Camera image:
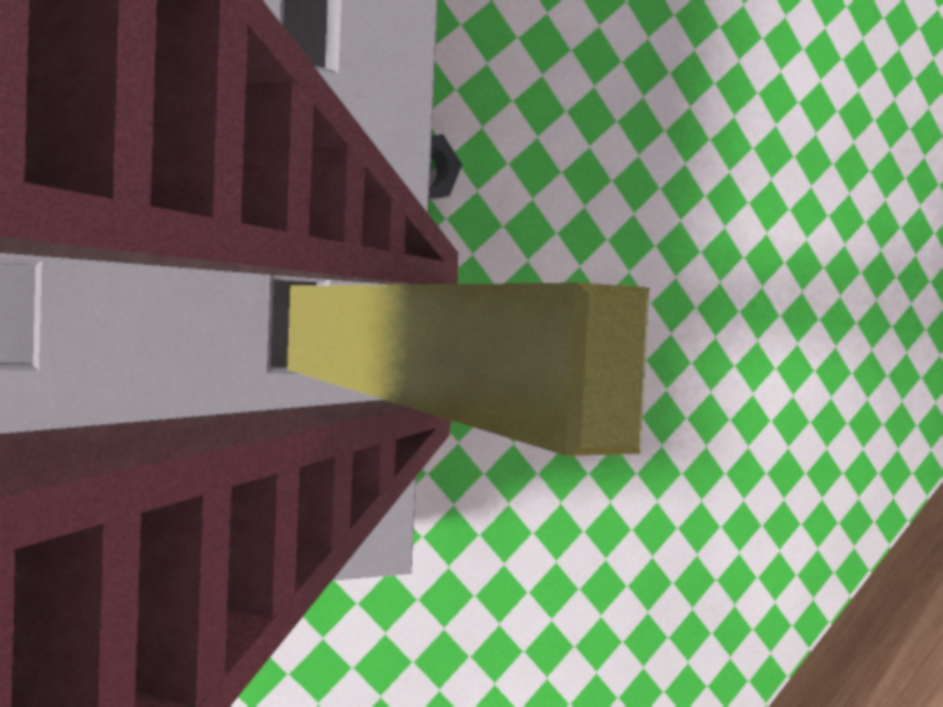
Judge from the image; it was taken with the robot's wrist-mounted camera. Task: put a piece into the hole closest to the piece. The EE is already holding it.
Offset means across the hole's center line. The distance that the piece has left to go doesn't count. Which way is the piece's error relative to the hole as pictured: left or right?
Left

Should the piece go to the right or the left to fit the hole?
It should go to the right.
